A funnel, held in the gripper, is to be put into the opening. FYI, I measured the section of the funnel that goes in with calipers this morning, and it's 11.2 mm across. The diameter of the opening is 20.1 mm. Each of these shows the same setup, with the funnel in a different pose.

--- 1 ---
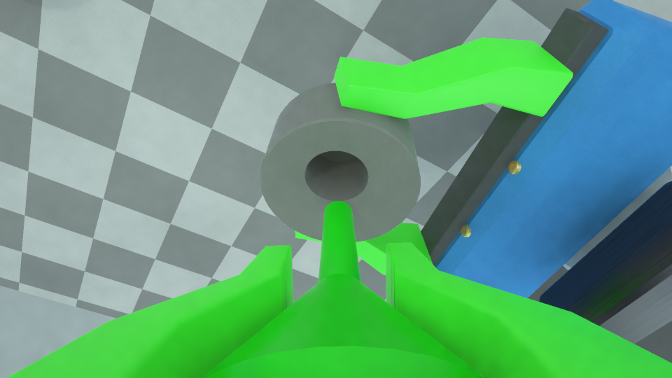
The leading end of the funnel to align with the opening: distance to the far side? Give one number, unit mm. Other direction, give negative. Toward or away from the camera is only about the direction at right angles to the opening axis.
-11
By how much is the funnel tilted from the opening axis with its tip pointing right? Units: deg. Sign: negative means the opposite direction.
-3
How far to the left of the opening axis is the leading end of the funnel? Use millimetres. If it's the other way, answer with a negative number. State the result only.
-1
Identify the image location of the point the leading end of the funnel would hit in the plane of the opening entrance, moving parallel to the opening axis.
(339, 202)
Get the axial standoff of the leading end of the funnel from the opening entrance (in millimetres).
5

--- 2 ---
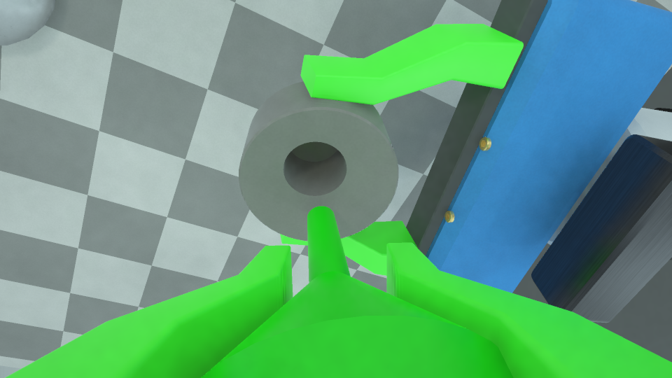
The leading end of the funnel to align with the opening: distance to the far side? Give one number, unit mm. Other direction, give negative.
-15
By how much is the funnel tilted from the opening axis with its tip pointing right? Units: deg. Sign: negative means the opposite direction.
-3
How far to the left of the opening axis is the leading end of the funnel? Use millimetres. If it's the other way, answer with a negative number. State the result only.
-1
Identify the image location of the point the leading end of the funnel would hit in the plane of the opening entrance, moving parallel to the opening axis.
(320, 206)
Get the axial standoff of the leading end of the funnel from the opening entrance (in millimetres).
6

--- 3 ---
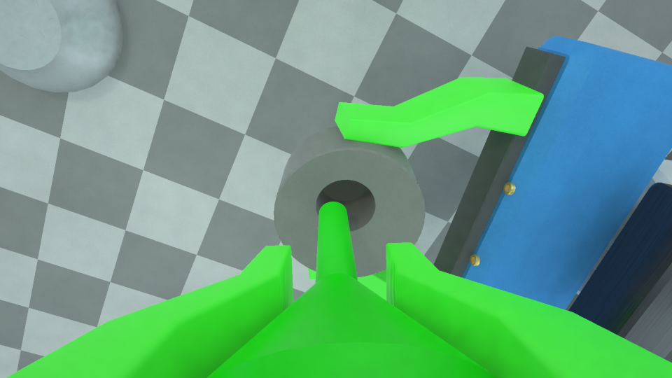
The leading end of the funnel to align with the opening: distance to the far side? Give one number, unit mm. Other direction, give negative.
1
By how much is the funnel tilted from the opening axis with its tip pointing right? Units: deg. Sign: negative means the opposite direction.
-2
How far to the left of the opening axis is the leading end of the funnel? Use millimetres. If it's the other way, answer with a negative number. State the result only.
4
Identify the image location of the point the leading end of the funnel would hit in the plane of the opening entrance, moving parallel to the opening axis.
(333, 205)
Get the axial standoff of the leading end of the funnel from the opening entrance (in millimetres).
5

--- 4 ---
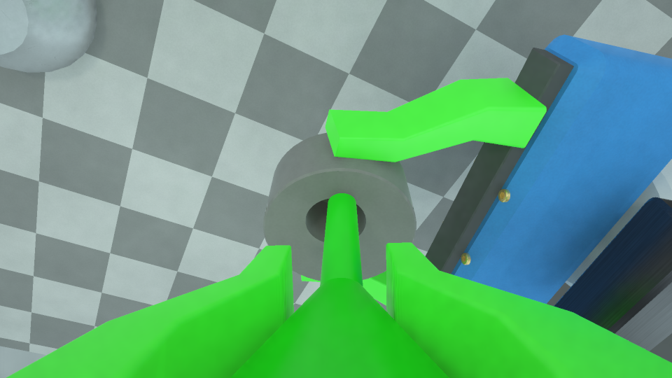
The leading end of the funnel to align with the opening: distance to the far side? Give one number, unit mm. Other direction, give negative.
8
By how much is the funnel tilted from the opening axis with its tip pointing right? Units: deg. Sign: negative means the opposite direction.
1
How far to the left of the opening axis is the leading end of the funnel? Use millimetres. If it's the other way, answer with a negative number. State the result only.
-2
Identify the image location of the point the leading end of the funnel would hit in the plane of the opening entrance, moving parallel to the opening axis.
(342, 202)
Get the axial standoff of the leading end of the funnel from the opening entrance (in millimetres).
1

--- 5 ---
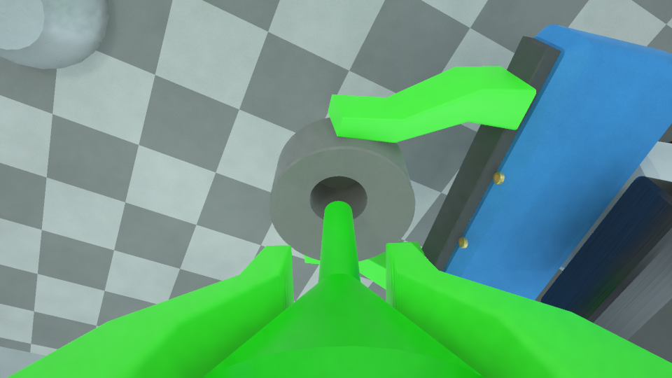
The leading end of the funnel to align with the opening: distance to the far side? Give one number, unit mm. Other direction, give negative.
2
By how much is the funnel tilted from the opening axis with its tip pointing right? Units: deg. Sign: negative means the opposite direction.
0
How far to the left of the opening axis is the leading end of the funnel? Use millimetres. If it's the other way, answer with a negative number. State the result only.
0
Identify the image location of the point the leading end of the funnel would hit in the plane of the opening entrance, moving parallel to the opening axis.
(337, 195)
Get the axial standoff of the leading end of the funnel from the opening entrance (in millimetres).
10

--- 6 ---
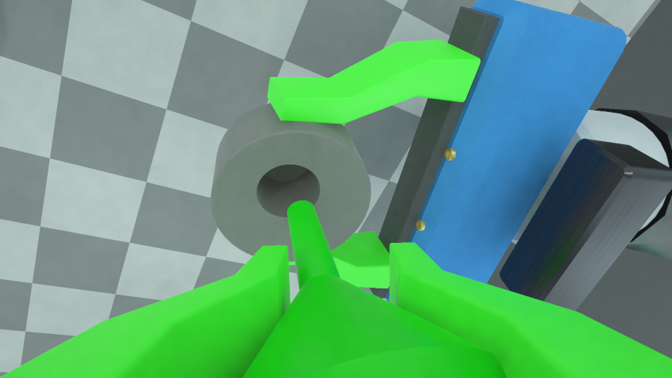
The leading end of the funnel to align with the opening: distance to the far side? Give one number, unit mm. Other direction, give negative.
-6
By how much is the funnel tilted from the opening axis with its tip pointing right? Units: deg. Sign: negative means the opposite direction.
-3
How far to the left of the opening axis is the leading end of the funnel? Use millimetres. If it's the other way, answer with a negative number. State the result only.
-3
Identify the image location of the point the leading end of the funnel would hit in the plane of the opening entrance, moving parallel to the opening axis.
(300, 206)
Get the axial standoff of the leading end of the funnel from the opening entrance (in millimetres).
3

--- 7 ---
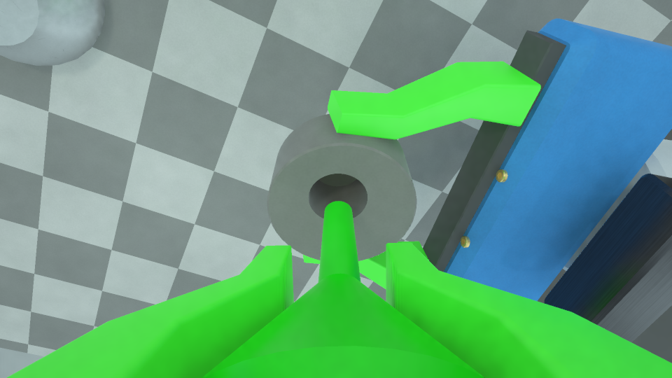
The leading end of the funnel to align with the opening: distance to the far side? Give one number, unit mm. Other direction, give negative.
0
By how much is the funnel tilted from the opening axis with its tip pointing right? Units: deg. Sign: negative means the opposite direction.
0
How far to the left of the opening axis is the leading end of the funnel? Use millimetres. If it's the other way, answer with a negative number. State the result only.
0
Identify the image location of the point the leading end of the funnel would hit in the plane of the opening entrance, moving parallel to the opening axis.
(338, 198)
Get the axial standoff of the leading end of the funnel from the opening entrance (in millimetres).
8

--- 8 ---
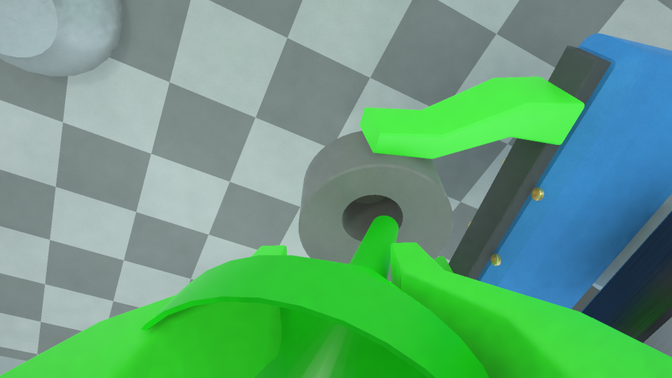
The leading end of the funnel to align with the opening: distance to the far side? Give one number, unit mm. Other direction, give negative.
-3
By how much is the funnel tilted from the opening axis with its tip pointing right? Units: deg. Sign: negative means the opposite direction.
15
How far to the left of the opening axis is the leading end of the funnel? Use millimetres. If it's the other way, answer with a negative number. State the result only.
-4
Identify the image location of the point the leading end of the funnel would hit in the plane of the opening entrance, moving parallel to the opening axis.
(384, 224)
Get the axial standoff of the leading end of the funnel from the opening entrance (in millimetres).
2
